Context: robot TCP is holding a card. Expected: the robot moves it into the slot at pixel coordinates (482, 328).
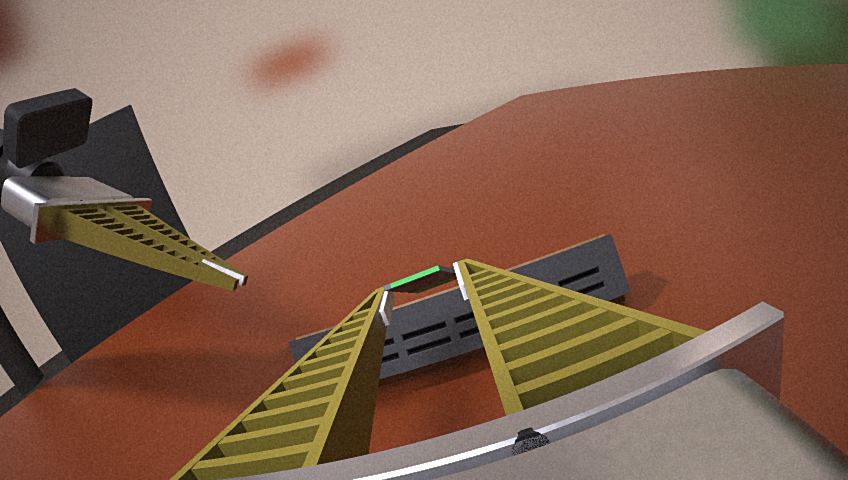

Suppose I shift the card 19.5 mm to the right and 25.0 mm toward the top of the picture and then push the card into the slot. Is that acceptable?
Not yet. That move goes the wrong way. Tilt the card's tail end 17.4° to the right, pivoting on its leading end. Move the card 19.5 mm to the right and 25.0 mm toward the bottom of the picture. Then push it straight in.

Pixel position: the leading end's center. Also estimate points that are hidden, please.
[441, 282]

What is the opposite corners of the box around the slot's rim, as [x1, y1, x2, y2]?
[459, 318, 504, 338]

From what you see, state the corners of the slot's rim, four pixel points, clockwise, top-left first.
[459, 333], [502, 318], [504, 324], [461, 338]

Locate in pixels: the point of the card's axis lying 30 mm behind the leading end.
[412, 278]

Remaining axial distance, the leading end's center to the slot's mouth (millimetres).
Hard to tell when looking along the axis: probably 28 to 53 mm. A side view would help.

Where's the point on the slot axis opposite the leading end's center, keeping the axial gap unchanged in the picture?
[485, 338]

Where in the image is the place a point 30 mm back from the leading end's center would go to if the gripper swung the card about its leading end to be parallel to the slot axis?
[436, 281]

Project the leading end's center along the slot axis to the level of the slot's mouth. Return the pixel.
[446, 283]
